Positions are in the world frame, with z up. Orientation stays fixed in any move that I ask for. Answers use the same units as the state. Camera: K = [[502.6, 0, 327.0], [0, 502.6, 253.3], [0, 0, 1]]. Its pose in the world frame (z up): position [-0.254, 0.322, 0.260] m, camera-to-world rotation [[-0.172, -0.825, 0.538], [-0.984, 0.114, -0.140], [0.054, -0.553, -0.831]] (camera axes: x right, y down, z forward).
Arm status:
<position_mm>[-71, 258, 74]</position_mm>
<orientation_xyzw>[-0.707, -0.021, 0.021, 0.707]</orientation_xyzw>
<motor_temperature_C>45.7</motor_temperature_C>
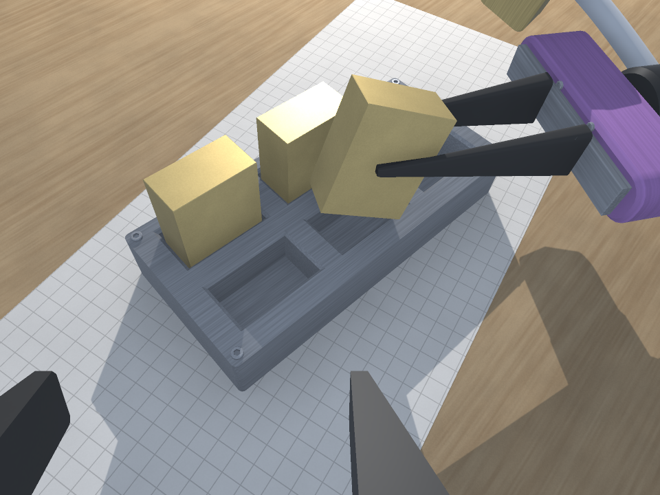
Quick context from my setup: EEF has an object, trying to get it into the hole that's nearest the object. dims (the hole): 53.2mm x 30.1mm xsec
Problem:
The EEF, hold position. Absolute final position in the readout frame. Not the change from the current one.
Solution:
[-71, 258, 74]
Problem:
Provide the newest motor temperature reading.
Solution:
45.7 C
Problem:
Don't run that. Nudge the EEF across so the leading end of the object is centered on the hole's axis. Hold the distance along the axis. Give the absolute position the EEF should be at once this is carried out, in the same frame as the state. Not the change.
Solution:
[-70, 255, 74]
